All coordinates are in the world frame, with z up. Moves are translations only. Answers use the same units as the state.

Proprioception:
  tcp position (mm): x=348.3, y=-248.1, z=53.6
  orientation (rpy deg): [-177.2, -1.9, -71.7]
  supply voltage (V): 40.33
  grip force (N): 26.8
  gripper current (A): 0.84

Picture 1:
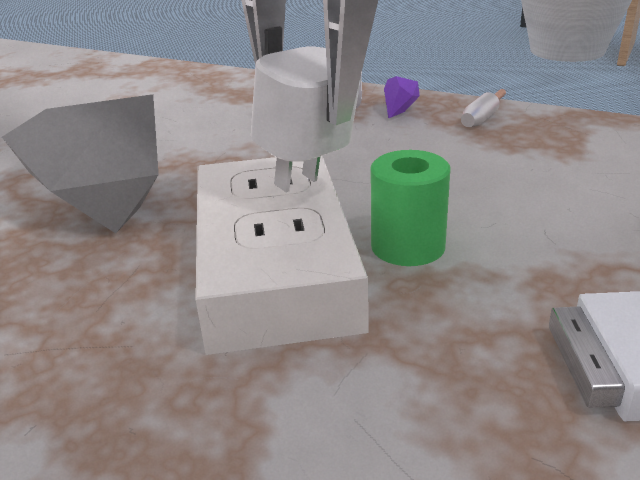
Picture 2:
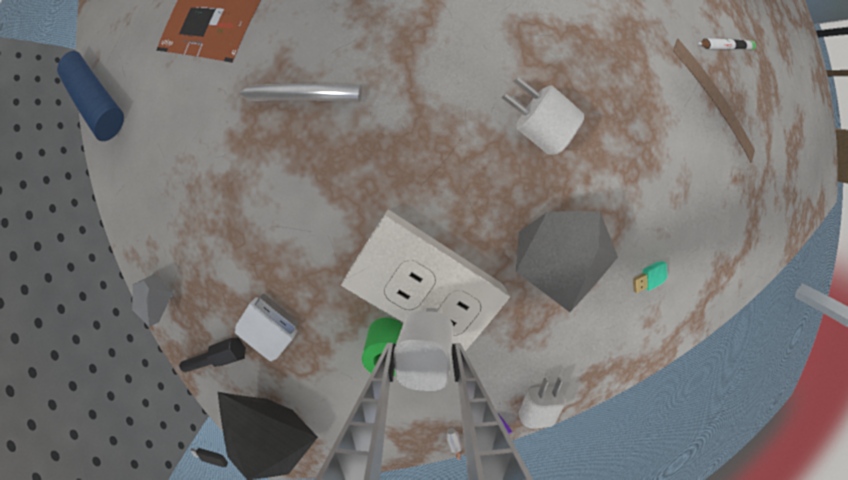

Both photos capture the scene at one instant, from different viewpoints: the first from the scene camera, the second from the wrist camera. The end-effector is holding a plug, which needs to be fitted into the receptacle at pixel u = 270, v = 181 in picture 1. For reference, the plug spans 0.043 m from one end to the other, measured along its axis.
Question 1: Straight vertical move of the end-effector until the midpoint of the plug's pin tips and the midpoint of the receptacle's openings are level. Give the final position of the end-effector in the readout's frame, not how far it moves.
x=348.3, y=-248.1, z=49.2
